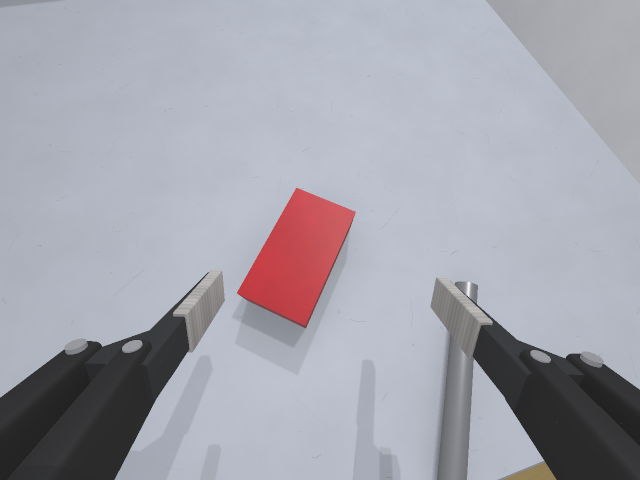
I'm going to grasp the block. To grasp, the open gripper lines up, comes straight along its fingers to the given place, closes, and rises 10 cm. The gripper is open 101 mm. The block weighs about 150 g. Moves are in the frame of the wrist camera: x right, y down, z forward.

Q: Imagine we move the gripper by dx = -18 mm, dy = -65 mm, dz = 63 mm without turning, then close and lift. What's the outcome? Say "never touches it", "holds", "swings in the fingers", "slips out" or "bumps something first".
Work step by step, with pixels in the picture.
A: Open fingertips: [231, 180] and [370, 185]
Their height above the table: 56 mm
Way in: clear.
Between the pads: nothing. They close 23 mm short of it.
Answer: never touches it

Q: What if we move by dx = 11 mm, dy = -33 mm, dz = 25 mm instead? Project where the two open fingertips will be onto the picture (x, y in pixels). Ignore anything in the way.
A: [259, 220] and [434, 227]

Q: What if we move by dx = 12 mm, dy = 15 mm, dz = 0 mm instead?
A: [249, 317] and [457, 323]
